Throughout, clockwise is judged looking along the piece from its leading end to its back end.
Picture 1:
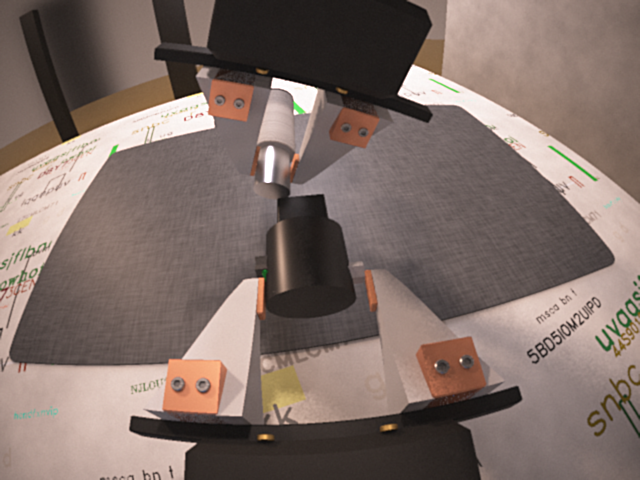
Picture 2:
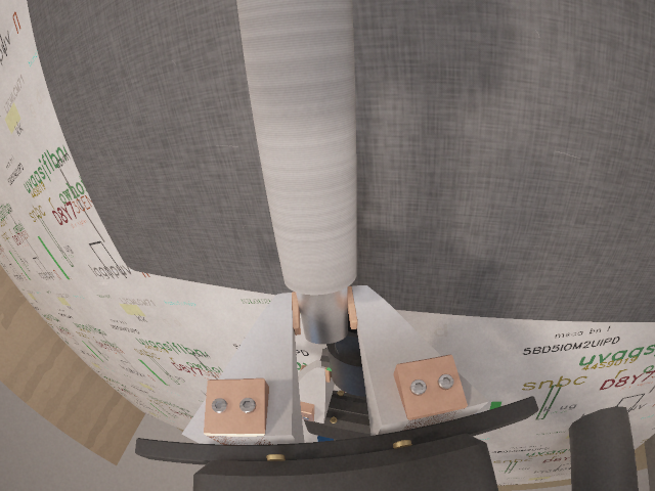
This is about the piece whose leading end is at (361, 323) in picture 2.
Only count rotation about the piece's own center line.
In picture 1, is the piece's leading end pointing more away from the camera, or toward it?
Away
